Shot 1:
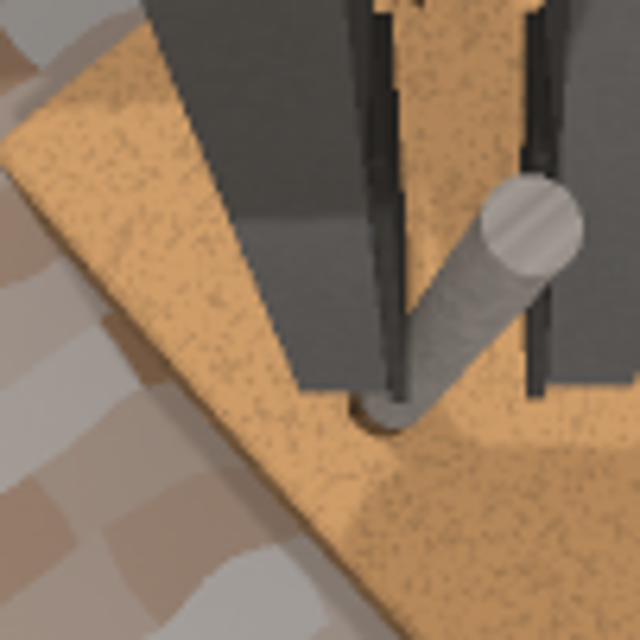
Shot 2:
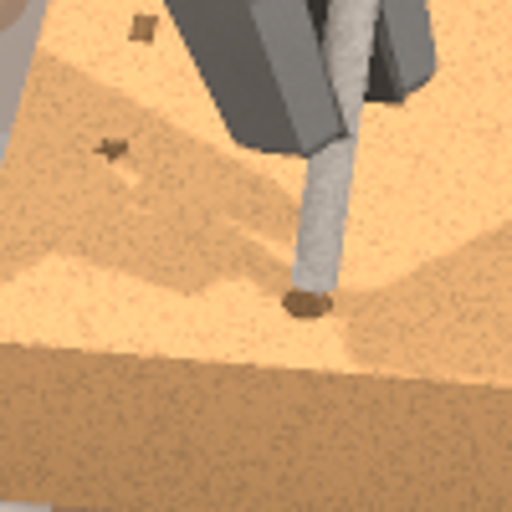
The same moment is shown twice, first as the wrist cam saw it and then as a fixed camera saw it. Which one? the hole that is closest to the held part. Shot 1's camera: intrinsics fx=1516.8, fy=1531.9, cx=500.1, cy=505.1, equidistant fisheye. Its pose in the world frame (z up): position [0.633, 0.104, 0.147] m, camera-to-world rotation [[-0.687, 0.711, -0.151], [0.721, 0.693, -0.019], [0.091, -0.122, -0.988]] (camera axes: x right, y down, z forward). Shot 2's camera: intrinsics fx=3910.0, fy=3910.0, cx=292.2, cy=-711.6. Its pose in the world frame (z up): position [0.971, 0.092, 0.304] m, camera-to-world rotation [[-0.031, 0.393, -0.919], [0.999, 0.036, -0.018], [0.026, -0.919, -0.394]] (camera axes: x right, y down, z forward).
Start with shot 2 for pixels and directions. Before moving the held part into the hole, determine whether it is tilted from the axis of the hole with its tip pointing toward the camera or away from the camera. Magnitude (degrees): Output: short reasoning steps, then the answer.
If it were straight, the held part would be seen about 53° from end-on
It's seen about 58° from end-on
Its top leans 58 - 53 = 5° away from the camera, so its tip points toward the camera
Final answer: toward, 5 degrees

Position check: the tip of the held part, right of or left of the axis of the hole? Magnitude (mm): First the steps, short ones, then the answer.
Tip at x=314, y=280, hole at x=307, y=303
Gap along the axis ≈ 2.7 mm
Pushed straight in, it lands at x=313, y=299
Its miss has a component of 6.3 px right
Scale that way ≈ 9.0 px/mm
Offset = 6.3 / 9.0 = 0.7 mm
Final answer: right, 0.7 mm

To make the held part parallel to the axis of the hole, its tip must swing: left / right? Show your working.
Tip at x=314, y=280
30 mm back along its center line: x=348, y=41
If it were straight, that would be at x=322, y=52
The difference has a component of 25.5 px right
At about 9.24 px/mm, that's 25.5 / 9.24 = 2.8 mm
Its top leans asin(2.8 / 30) = 5° that way, so its tip points left
Final answer: right
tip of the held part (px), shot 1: x=396, y=395
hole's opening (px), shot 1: x=383, y=402
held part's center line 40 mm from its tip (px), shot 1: x=515, y=245
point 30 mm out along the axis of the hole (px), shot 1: x=390, y=305
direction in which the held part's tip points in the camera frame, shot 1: [-0.22, 0.12, 0.97]
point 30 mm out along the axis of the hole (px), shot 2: x=314, y=76
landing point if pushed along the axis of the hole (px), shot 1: x=395, y=402

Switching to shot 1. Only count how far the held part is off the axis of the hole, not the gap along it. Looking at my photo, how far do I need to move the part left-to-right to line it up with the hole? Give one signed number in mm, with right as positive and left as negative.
-1.0 mm
